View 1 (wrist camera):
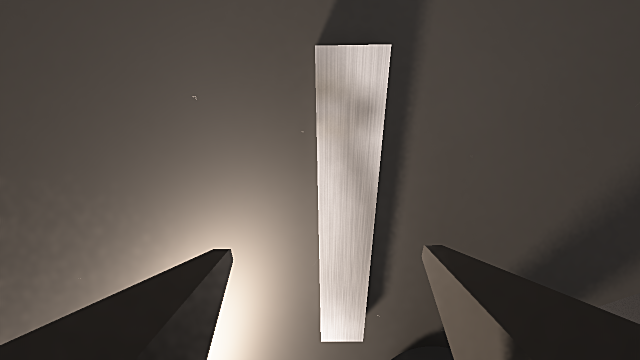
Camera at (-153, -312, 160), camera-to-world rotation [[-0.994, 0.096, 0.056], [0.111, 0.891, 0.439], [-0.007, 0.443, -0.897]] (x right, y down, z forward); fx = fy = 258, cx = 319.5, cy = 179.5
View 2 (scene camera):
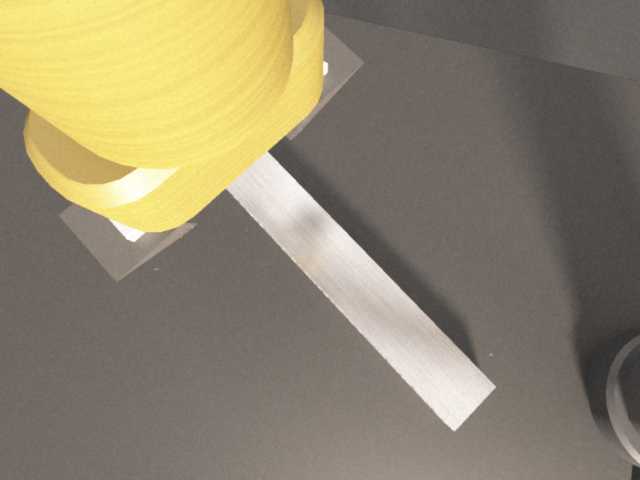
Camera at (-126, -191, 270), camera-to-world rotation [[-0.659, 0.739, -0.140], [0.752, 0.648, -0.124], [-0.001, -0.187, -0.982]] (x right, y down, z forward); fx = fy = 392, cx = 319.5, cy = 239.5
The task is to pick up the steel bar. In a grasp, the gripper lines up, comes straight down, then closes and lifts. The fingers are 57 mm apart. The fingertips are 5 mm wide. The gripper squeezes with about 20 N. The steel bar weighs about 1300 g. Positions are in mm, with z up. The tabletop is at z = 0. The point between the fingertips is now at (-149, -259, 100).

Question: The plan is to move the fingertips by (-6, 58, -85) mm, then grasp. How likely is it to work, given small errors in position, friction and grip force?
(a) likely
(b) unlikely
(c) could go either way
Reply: c
